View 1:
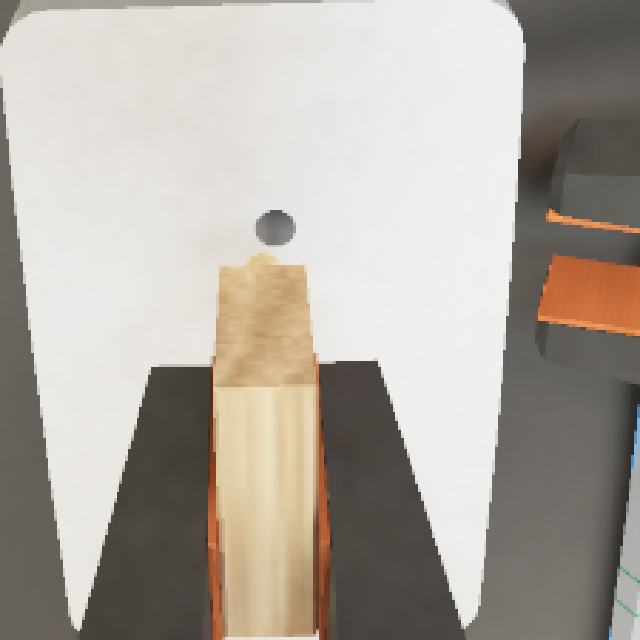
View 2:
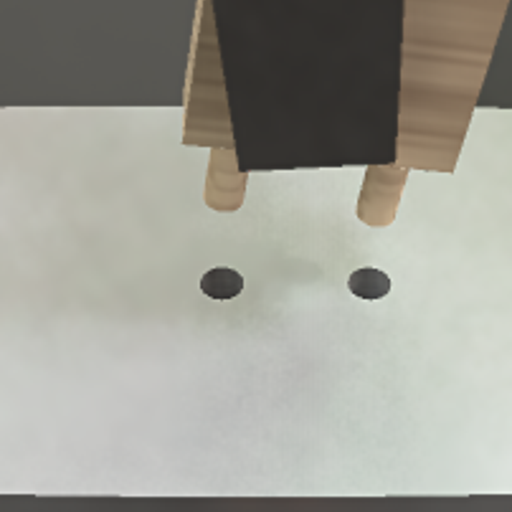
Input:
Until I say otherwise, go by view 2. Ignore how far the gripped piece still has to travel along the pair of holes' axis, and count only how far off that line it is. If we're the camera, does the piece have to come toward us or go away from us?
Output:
toward us
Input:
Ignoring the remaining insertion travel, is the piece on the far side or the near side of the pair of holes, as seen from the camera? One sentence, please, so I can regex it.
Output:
It is on the far side.
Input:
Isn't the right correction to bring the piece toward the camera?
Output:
Yes
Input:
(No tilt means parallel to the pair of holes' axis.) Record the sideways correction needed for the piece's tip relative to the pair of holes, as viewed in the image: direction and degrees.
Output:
Right, 8°
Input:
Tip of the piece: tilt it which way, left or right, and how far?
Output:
8° to the right
